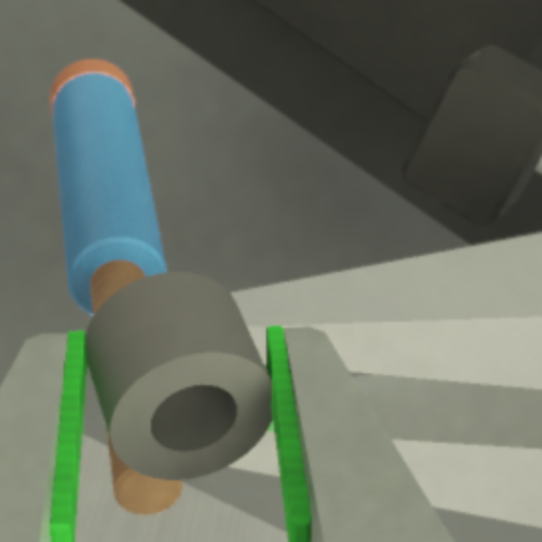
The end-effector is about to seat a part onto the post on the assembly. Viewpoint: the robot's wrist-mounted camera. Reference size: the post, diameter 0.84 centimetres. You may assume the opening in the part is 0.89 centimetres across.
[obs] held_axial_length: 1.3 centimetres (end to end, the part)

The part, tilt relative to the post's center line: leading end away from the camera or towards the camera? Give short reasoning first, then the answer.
If it were straight, the part would be seen about 36° from end-on
It's seen about 42° from end-on
Its tail end leans 42 - 36 = 6° away from the camera, so its leading end points towards the camera
Final answer: Towards
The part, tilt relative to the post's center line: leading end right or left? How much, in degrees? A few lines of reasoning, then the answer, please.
Leading end at [162, 334]
10 mm back along its center line: [186, 397]
If it were straight, that would be at [172, 392]
The difference has a component of 12.3 px right
At about 9.94 px/mm, that's 12.3 / 9.94 = 1.2 mm
Its tail end leans asin(1.2 / 10) = 7° that way, so its leading end points left
Final answer: Left, 7°
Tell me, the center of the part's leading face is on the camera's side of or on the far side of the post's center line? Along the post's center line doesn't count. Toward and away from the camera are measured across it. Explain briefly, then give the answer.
Leading end at [162, 334], post at [148, 492]
Gap along the axis ≈ 6.2 mm
Pushed straight on, it lands at [156, 302]
Its miss has a component of 186.3 px towards the camera
Scale that way ≈ 6.8 px/mm
Offset = 186.3 / 6.8 = 27.4 mm
Final answer: Camera's side
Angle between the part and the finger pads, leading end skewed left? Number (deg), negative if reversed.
13
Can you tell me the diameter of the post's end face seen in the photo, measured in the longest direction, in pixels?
59 px
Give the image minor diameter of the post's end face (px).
44 px
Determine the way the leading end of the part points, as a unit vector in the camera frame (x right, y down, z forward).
[-0.25, -0.64, 0.72]
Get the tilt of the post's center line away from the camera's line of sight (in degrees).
42°
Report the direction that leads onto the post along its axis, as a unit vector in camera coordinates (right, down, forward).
[-0.12, -0.59, 0.80]
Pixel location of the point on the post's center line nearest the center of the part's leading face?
[153, 527]
